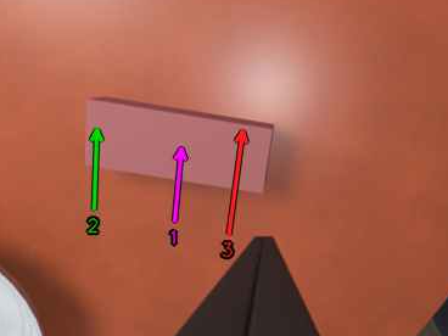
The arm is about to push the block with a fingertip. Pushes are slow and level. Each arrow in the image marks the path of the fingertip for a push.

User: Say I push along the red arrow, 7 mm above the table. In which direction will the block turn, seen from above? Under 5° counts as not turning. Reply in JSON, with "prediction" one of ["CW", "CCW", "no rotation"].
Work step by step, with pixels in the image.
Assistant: The push goes from (229, 233) to (242, 131).
In the image, it goes mostly up.
The center of mass is at (182, 144).
The push's line passes right of the center of mass.
Pushing up, right of the center of mass, turns it counterclockwise.
Answer: {"prediction": "CCW"}
